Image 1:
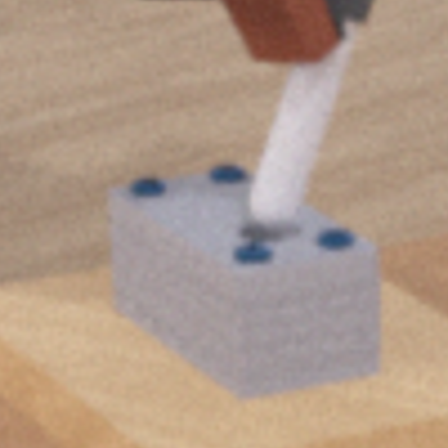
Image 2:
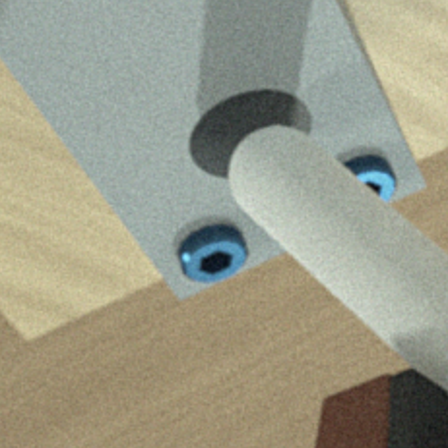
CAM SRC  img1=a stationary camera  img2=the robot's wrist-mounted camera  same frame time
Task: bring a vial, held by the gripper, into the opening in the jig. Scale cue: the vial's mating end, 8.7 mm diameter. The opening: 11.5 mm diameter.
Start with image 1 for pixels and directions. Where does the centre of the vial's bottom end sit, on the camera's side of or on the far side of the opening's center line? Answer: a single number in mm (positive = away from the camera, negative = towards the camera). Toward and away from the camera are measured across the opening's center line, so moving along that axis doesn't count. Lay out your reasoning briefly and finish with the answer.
Image 1: tip at (267, 225), opening at (269, 231)
Image 2: tip at (250, 150), opening at (250, 134)
Let g be the gap along the axis, d the offset away from image 1's camera, and s the offset to the right in image 1
s ≈ -0.3 mm
In image 1 it looks 1.2 mm out along the axis: 0.95 g + 0.3 d = 1.2
In image 2 it looks 1.3 mm out along the axis: 0.74 g - 0.64 d + 0.2 s = 1.3
Solving: g = 1.4 mm, d = -0.5 mm
=> -0.5

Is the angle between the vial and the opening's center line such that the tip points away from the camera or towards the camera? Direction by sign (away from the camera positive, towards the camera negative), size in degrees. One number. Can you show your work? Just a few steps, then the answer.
If it were straight, the vial would be seen about 72° from end-on
It's seen about 81° from end-on
Its back end leans 81 - 72 = 9° away from the camera, so its tip points towards the camera
=> -9

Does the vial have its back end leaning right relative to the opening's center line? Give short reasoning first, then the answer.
Tip at (267, 225)
30 mm back along its center line: (321, 60)
If it were straight, that would be at (261, 57)
The difference has a component of 59.5 px right
At about 5.85 px/mm, that's 59.5 / 5.85 = 10.2 mm
Its back end leans asin(10.2 / 30) = 20° that way, so its tip points left
=> Yes
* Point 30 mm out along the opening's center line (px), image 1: (264, 64)
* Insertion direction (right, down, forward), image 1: [0.04, 0.93, 0.35]
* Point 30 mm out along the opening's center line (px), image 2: (342, 396)
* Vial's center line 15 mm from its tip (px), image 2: (350, 238)
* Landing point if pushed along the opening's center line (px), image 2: (247, 139)
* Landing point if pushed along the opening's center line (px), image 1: (267, 232)
